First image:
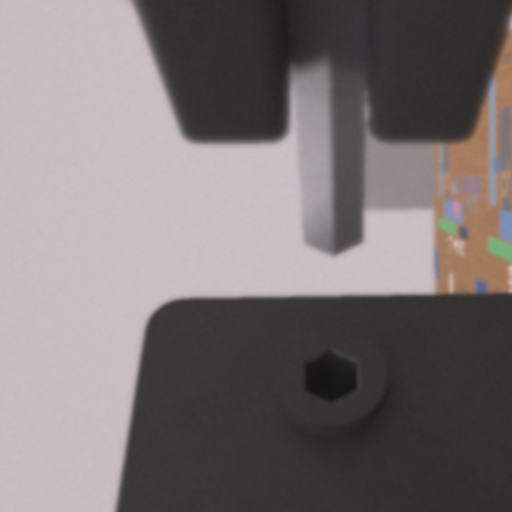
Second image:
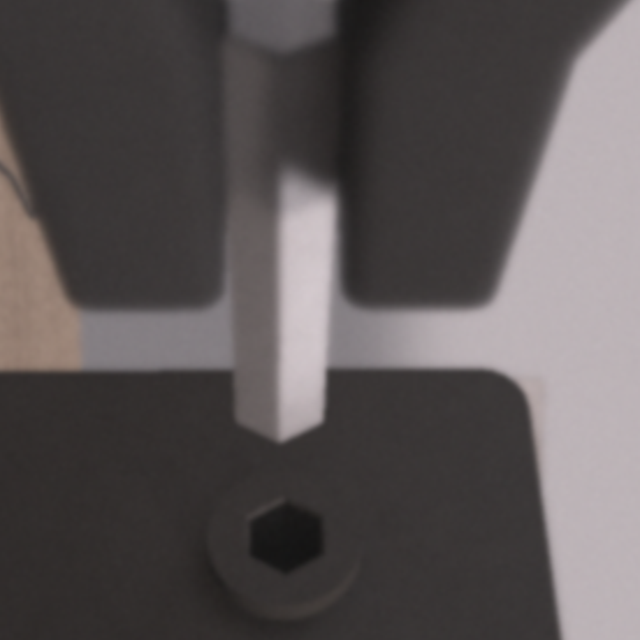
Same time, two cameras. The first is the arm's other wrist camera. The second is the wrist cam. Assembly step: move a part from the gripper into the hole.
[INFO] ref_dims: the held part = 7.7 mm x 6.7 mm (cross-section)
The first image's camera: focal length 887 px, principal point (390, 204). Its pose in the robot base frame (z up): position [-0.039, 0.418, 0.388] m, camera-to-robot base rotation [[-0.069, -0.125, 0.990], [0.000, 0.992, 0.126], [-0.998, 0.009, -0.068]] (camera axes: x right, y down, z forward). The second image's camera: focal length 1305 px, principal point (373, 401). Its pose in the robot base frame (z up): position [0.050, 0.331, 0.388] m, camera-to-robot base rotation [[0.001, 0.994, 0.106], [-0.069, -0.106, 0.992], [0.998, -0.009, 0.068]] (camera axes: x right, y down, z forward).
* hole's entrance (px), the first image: (331, 375)
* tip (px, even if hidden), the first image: (333, 232)
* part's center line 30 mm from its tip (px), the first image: (328, 16)
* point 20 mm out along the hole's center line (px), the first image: (330, 284)
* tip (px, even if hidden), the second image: (279, 404)
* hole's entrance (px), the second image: (284, 535)
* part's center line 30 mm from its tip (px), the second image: (281, 118)
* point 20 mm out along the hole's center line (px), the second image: (283, 421)
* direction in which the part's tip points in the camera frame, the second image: [-0.06, 0.58, 0.81]
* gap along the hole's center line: 26 mm
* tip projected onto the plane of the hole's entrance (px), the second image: (281, 559)
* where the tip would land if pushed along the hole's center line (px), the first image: (334, 358)
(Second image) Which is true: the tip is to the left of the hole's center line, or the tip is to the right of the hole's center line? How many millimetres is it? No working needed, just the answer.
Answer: 0 mm
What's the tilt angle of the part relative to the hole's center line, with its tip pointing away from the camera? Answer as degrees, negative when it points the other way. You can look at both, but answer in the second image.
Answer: -1
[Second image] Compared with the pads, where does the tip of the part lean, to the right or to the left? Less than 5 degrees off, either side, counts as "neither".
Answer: neither
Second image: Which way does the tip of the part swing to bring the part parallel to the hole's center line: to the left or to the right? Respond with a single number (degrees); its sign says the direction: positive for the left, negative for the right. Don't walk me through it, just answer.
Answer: -1
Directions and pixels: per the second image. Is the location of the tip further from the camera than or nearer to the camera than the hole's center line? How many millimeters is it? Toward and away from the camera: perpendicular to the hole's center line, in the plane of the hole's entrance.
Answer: nearer, 3 mm
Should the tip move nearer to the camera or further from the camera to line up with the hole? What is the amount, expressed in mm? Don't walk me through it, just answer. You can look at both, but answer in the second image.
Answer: further, 3 mm
